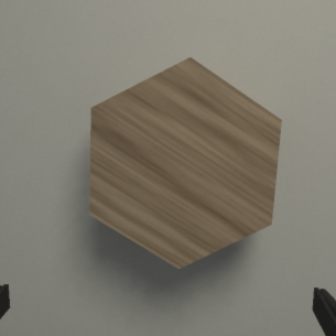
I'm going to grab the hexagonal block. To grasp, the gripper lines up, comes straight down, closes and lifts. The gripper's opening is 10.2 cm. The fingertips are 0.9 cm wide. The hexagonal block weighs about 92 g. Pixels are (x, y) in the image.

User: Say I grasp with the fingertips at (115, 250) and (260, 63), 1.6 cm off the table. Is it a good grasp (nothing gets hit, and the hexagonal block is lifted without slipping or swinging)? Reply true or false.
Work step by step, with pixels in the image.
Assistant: Way in: clear.
The fingers overlap it by 1.8 cm from their tips.
Width at the pads: 7.3 cm
Once gripped, the pads press on it about 5° from head-on.
Weight: about 92 g
Center of mass: (185, 161), 0.1 cm horizontally from the middle of where it's gripped
The pads can hold that.
Answer: true
